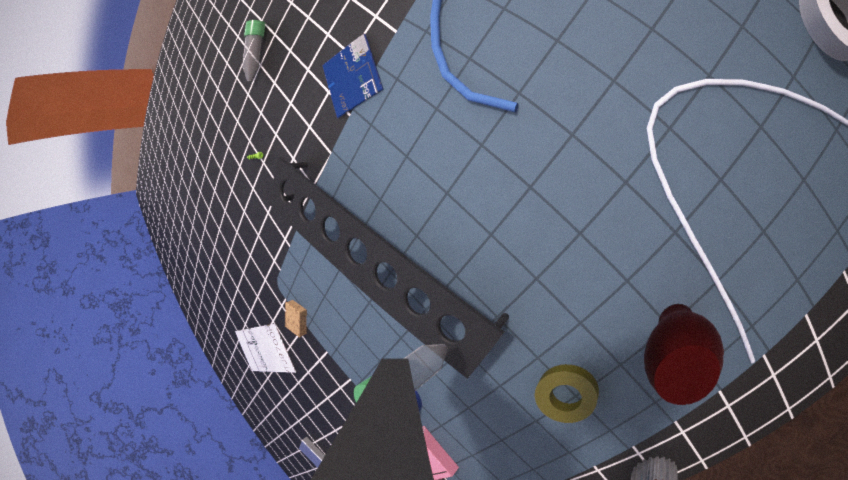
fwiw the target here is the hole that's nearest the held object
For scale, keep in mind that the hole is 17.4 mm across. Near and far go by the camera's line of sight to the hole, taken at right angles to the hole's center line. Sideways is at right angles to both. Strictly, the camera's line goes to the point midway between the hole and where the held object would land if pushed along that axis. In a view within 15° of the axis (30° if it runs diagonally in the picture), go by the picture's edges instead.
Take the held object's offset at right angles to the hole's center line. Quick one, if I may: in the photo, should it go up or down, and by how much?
Up, 5 mm
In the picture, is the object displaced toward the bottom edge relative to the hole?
Yes
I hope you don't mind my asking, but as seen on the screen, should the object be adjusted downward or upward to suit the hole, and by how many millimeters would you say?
Upward, 5 mm
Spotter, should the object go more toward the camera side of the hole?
No
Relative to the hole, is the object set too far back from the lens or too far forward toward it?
Too far forward toward the lens, 3 mm.
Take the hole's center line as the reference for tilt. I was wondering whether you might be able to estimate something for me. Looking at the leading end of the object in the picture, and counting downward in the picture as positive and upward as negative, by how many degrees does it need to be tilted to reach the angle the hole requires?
-3°
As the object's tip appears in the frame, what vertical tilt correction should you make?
Tip tilted up
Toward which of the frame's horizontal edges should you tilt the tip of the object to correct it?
Toward the top edge
